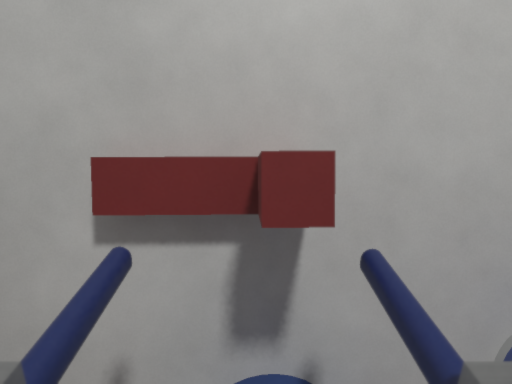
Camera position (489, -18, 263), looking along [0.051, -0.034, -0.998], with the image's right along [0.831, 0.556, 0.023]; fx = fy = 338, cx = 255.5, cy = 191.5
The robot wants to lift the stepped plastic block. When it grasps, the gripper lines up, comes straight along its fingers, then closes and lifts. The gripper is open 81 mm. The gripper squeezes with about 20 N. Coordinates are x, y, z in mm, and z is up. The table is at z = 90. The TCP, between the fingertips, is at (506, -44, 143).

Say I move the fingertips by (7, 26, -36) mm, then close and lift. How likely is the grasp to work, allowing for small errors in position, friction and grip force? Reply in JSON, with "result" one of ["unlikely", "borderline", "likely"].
{"result": "likely"}

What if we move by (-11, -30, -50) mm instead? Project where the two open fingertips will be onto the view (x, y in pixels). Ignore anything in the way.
(115, 269) and (275, 270)

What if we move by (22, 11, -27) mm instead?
(209, 248) and (392, 250)

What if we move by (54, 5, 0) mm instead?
(267, 324) and (485, 325)

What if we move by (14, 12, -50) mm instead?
(202, 227) and (361, 229)

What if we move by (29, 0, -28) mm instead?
(209, 276) and (390, 277)

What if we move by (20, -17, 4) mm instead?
(153, 330) and (382, 330)

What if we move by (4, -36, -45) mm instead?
(132, 298) and (296, 299)
